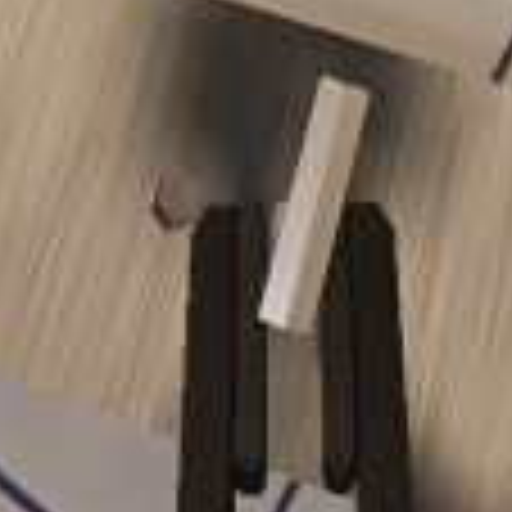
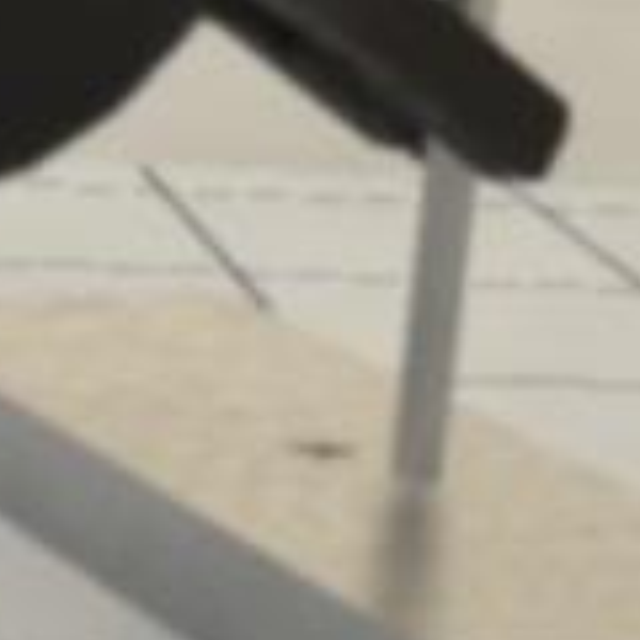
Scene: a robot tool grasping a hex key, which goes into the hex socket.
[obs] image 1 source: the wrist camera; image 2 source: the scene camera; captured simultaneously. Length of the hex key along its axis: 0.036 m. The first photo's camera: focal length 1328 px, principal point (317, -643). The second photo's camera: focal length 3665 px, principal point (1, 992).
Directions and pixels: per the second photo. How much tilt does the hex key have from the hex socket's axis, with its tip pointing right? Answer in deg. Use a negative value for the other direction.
0
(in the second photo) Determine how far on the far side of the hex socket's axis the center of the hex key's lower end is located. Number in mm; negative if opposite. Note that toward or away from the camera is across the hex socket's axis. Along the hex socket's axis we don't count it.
-8.1
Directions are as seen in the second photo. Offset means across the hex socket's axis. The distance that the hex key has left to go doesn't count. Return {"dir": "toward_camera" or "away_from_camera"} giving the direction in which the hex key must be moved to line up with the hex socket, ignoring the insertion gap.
{"dir": "away_from_camera"}
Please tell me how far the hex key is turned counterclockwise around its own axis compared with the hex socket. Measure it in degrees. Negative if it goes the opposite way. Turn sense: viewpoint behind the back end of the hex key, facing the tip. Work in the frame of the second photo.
-1
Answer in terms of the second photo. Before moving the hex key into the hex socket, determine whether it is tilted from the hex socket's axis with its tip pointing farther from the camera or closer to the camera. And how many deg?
0 degrees
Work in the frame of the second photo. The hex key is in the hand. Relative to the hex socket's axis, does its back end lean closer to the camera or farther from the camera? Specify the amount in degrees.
0 degrees
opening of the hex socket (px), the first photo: (176, 200)
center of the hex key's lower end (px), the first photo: (292, 221)
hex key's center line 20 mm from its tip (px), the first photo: (293, 254)
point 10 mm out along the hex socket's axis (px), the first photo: (167, 214)
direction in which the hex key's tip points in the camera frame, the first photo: [-0.02, 0.46, 0.89]
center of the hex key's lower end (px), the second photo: (415, 476)
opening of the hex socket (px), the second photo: (320, 447)
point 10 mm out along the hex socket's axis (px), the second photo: (336, 298)
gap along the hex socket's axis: 0.7 mm
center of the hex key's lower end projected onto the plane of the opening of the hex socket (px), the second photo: (414, 487)
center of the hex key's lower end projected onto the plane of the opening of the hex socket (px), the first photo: (292, 220)
